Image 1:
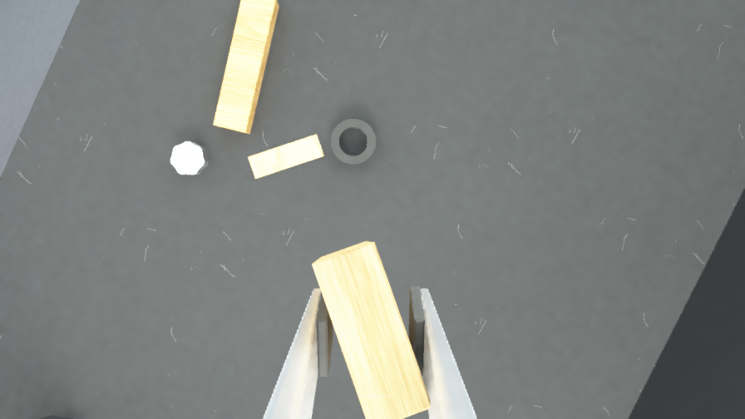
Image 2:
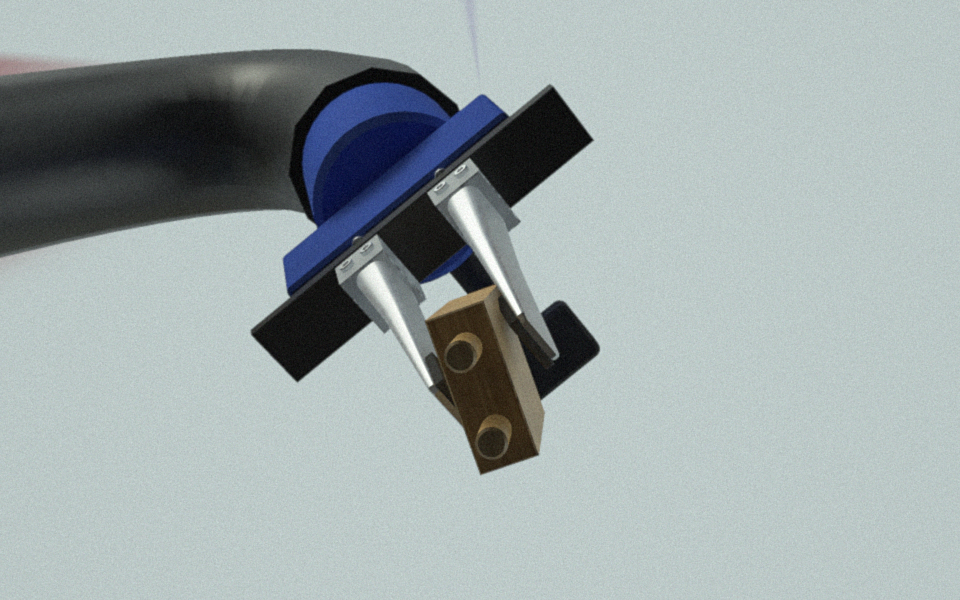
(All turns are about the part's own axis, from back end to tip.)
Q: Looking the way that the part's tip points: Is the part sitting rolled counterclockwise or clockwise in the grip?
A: counterclockwise

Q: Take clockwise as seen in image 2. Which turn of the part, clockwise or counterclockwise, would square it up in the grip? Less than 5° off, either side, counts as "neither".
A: counterclockwise
